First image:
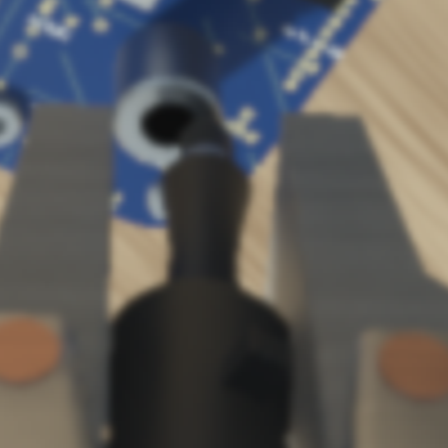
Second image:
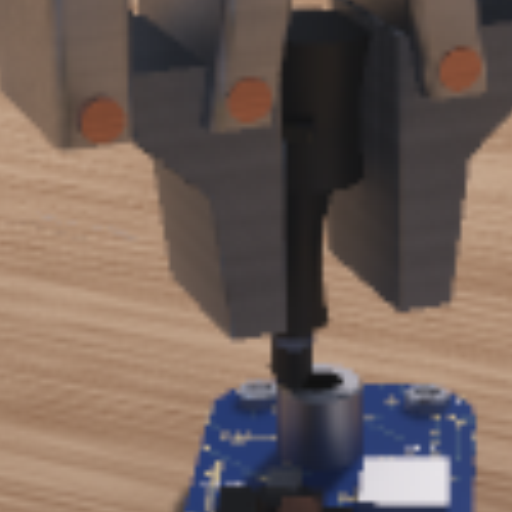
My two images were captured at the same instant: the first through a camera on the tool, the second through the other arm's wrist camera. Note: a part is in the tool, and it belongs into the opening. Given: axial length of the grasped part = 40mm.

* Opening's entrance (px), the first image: (168, 125)
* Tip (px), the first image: (207, 130)
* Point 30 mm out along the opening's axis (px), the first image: (175, 415)
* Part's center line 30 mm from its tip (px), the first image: (198, 421)
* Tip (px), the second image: (290, 383)
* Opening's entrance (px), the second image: (319, 380)
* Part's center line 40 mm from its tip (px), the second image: (306, 25)
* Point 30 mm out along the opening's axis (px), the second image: (316, 118)
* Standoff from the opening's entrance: 0.0002 m
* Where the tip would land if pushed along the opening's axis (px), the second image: (290, 385)
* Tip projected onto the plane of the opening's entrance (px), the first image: (207, 128)
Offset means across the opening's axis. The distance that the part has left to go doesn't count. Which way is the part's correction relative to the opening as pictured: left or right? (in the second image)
Right
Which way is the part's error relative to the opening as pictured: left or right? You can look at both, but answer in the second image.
Left
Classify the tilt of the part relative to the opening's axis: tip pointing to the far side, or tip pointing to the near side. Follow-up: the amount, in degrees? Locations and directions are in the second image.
Near side, 1°
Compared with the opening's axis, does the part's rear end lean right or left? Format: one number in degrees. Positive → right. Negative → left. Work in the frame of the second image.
3
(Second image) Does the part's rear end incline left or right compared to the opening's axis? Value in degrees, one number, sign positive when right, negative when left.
3
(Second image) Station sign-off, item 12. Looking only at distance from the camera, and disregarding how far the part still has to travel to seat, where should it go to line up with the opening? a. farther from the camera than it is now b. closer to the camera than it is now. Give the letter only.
a
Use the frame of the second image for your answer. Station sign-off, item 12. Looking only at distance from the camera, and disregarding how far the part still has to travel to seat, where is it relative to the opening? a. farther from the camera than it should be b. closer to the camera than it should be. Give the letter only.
b
